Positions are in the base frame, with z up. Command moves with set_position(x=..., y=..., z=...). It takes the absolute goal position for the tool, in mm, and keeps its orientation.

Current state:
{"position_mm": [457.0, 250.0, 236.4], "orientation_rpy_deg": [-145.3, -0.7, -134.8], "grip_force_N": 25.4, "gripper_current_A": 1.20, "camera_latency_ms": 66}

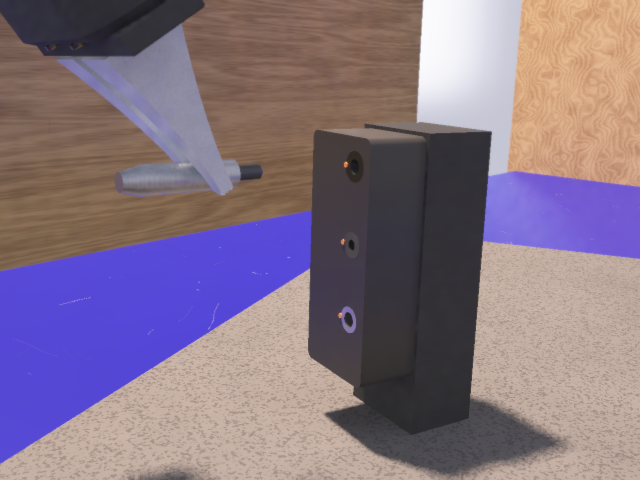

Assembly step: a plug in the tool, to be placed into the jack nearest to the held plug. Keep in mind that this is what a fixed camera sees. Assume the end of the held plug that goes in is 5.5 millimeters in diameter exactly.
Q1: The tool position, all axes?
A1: [457.0, 250.0, 236.4]

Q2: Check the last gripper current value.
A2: 1.20 A
